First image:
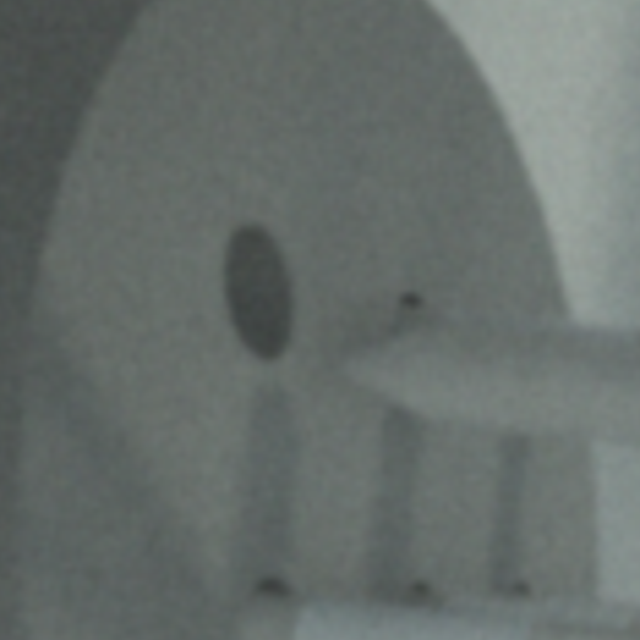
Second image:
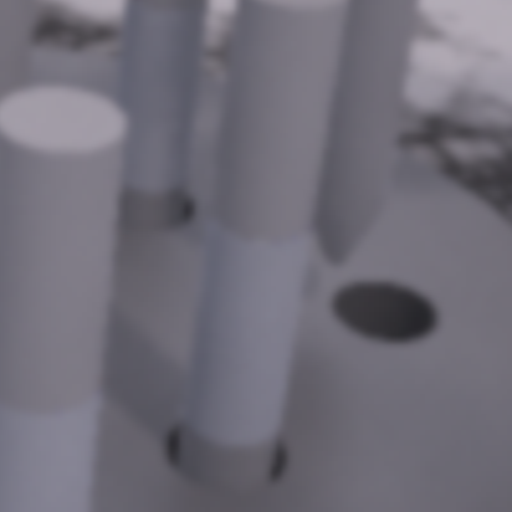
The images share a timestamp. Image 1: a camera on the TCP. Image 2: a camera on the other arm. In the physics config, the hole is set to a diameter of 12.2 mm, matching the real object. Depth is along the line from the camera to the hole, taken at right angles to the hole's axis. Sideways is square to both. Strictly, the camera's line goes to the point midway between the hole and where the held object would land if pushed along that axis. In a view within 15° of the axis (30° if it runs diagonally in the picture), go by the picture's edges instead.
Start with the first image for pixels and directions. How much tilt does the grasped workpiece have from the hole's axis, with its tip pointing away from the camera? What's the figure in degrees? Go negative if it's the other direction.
-2
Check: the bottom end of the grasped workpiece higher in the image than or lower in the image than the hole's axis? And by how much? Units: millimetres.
5.7 mm lower
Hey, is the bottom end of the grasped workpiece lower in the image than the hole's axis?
Yes
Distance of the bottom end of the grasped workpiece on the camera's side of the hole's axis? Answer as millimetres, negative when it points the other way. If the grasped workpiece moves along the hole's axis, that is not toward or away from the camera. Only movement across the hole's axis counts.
-3.4
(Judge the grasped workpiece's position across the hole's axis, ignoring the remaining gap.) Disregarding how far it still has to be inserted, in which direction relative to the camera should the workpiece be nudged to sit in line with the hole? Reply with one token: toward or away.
toward
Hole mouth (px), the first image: (260, 293)
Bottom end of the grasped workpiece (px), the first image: (348, 364)
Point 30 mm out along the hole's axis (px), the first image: (560, 323)
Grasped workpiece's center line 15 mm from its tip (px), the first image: (495, 381)
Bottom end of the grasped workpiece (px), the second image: (335, 259)
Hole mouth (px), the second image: (384, 310)
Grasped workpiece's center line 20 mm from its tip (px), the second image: (357, 102)
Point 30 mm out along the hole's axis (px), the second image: (429, 75)
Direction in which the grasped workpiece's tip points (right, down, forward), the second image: [-0.07, 0.85, 0.53]
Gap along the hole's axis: 6.6 mm
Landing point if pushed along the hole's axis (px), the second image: (326, 308)
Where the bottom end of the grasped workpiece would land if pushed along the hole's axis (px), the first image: (285, 357)
